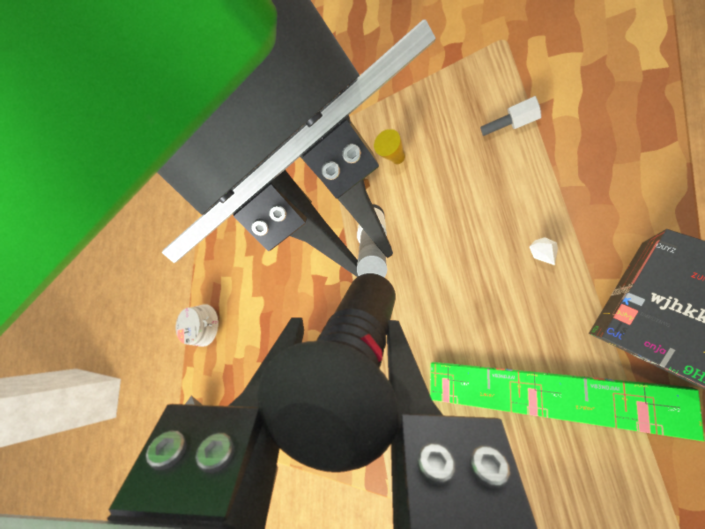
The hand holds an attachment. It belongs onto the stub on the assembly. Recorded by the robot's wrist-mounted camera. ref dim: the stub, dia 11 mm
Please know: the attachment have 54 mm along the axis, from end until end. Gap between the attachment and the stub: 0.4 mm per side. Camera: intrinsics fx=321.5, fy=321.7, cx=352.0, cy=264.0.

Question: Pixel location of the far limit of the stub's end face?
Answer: x=371, y=283
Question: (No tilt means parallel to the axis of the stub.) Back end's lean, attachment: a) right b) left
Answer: b
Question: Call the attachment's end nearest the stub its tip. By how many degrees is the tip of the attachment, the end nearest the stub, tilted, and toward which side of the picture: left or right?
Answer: 11° to the right
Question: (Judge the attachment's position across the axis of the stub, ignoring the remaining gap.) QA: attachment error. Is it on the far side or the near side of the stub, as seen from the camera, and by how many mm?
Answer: Far side, 2 mm
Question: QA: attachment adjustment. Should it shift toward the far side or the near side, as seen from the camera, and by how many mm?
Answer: Near side, 2 mm
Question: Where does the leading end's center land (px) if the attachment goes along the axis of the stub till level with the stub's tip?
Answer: x=372, y=276
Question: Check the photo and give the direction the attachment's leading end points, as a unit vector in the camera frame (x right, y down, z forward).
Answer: [0.24, -0.37, 0.90]
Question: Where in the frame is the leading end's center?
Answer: x=372, y=294
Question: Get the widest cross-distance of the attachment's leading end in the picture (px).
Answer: 47 px
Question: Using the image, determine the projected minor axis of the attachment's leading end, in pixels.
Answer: 41 px
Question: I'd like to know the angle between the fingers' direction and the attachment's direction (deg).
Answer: 17°
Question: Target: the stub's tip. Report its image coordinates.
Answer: x=371, y=269
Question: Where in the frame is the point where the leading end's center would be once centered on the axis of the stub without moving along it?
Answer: x=371, y=287
